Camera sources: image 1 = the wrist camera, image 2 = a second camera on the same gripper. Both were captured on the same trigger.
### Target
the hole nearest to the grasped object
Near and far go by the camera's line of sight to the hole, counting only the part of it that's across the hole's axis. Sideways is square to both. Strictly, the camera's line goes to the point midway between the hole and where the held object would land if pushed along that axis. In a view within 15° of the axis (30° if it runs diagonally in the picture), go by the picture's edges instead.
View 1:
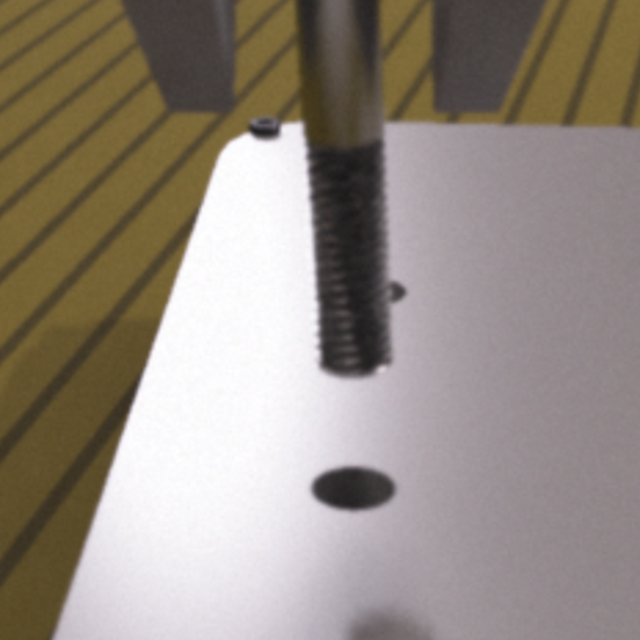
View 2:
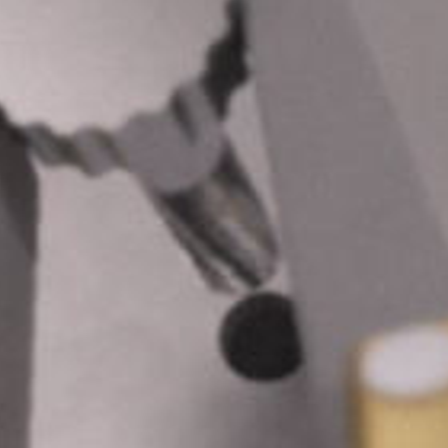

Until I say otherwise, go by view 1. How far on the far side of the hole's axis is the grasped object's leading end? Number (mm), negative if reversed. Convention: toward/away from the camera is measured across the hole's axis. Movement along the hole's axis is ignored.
+3.3
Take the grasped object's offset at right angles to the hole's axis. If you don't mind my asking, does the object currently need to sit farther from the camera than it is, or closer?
closer
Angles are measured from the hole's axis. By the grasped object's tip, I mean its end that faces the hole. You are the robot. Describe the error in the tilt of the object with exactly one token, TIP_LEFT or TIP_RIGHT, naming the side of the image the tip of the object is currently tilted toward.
TIP_RIGHT
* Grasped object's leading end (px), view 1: (354, 362)
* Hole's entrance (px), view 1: (353, 488)
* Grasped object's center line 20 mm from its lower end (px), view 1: (345, 173)
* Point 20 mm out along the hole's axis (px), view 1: (354, 307)
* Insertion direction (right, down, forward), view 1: [0.00, 0.92, 0.40]
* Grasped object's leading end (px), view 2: (237, 254)
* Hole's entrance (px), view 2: (265, 336)
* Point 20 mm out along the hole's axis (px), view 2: (230, 257)
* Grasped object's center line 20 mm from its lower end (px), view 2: (185, 164)
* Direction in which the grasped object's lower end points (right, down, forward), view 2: [0.25, 0.43, 0.87]
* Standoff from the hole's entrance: 12.4 mm
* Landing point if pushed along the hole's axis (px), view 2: (258, 303)
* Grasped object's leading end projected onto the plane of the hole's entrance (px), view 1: (353, 471)
